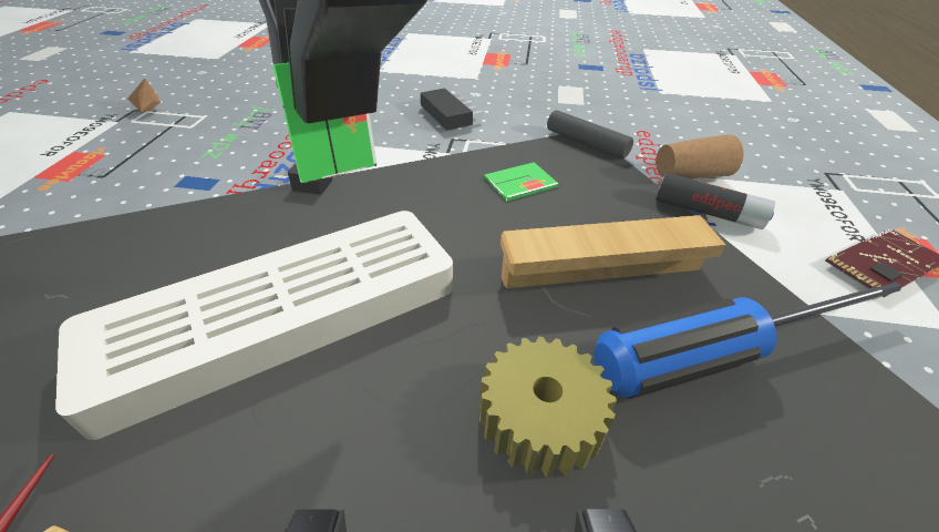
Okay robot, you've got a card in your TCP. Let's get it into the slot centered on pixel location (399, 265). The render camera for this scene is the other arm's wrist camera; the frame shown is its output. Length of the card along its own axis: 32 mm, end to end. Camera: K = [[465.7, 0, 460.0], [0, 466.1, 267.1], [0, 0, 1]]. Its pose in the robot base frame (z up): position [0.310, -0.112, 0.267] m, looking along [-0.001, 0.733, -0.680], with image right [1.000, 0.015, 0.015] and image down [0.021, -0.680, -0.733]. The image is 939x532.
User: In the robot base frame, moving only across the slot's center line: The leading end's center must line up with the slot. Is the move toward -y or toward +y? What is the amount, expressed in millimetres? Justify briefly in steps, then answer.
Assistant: Move to the right ≈ 15.5 mm, along [0.97, 0.23, 0.00]
Move further from the camera ≈ 5.0 mm, along [-0.23, 0.97, 0.00]
y: 15.5 × 0.23 + 5.0 × 0.97 = 8.4 mm
Final answer: +y, 8.4 mm
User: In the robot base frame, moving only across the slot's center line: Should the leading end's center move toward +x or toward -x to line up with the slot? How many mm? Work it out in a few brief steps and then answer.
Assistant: Move to the right ≈ 15.5 mm, along [0.97, 0.23, 0.00]
Move further from the camera ≈ 5.0 mm, along [-0.23, 0.97, 0.00]
x: 15.5 × 0.97 + 5.0 × -0.23 = 13.9 mm
Final answer: +x, 13.9 mm
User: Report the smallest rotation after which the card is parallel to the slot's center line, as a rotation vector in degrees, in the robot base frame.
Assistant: [15, 5, 0]
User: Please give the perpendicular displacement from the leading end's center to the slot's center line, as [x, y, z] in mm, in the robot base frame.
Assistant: [14.0, 8.4, 0.0]
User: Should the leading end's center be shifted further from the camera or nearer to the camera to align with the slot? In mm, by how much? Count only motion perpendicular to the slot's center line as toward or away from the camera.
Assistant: further, 5.0 mm
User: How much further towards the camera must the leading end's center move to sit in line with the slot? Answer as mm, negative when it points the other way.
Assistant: -5.0
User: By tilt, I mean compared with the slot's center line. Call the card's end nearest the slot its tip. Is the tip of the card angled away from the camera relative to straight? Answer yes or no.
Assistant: no
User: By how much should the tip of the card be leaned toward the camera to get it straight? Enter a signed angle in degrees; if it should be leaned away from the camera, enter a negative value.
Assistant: -15°
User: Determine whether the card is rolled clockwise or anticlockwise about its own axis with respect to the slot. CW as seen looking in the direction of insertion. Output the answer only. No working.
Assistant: anticlockwise
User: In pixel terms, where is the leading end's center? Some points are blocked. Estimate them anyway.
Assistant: (340, 173)
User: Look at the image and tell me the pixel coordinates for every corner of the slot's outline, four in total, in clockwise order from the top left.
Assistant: (367, 273), (426, 252), (430, 256), (371, 278)
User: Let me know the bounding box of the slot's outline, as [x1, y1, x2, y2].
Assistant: [367, 252, 430, 278]
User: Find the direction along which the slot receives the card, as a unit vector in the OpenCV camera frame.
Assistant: [-0.02, 0.73, 0.68]
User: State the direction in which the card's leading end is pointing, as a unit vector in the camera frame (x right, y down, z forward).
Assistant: [0.07, 0.88, 0.47]
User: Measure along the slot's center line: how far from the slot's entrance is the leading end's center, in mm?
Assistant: 45.4 mm
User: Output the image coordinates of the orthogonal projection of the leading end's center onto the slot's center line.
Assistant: (389, 160)
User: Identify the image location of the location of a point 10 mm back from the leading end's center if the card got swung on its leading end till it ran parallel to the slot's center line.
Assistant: (334, 143)
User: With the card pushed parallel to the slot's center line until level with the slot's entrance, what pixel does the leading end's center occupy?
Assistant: (359, 279)
